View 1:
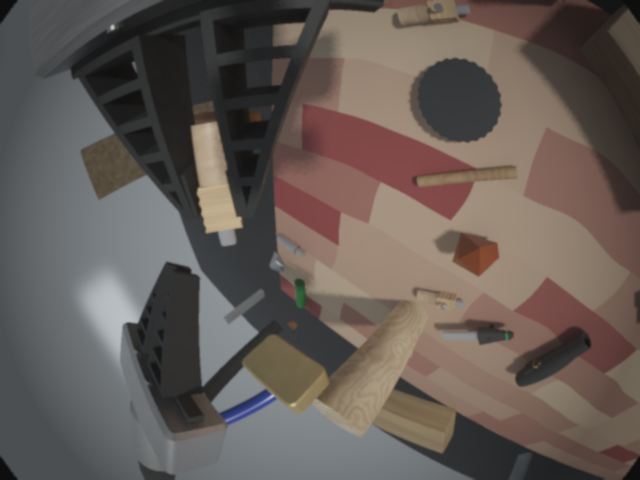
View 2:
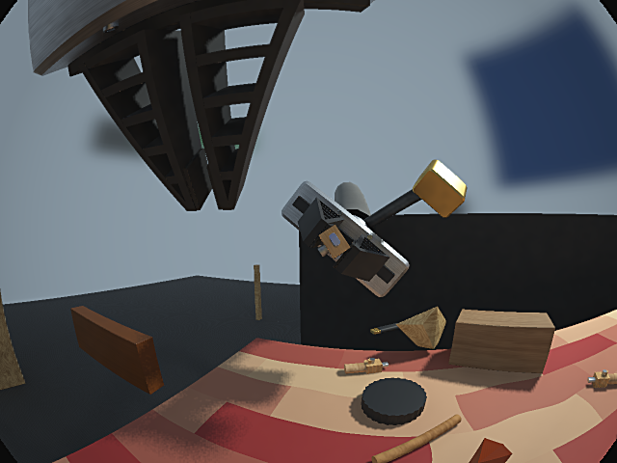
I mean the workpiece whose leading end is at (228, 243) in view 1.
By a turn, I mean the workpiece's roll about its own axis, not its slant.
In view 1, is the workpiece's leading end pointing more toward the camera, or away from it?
away
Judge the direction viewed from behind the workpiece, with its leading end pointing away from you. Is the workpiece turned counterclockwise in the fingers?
yes
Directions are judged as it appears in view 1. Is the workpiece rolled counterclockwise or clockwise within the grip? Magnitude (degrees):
17 degrees counterclockwise
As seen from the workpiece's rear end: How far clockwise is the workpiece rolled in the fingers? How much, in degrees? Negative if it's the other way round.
-17
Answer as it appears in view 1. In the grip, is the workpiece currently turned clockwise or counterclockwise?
counterclockwise
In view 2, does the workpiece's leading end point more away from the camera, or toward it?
toward
